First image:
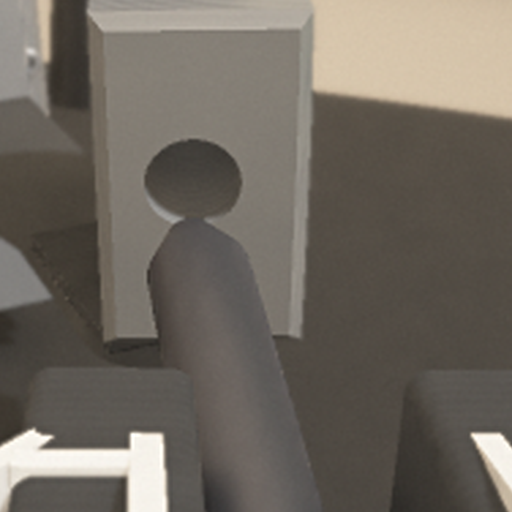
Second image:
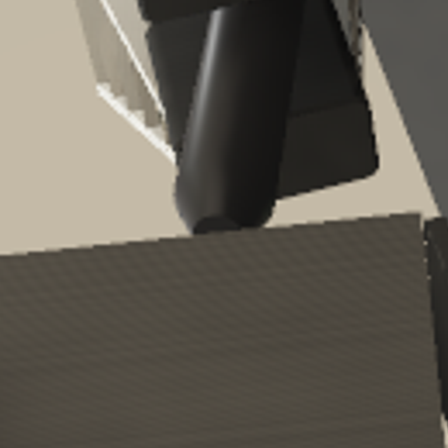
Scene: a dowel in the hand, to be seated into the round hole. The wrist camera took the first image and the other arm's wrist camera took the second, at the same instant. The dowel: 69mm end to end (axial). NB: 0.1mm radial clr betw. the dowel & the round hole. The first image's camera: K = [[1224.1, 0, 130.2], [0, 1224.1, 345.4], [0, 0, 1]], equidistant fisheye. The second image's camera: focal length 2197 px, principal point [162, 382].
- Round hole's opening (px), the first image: [192, 183]
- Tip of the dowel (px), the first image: [190, 237]
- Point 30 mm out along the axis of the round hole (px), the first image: [204, 362]
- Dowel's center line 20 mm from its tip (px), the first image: [225, 382]
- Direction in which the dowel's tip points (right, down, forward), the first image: [-0.10, -0.64, 0.77]
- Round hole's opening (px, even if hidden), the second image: [201, 305]
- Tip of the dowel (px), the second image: [217, 235]
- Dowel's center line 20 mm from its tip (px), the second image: [240, 109]
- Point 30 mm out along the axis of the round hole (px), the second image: [202, 85]
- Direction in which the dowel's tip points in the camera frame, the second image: [-0.13, 0.65, -0.75]
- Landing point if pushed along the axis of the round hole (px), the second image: [217, 300]
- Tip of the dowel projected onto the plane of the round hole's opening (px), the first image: [187, 197]
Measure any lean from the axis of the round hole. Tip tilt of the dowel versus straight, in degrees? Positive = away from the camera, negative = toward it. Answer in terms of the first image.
-6°
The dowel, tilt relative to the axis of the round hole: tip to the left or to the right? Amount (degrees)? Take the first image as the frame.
Left, 6 degrees
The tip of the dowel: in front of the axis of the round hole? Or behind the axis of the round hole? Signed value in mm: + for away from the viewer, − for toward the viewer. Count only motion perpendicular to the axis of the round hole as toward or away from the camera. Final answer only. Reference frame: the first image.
1.4
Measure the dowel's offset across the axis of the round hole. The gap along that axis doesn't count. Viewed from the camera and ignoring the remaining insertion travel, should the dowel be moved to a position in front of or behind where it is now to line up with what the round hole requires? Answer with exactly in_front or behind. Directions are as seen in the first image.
in_front
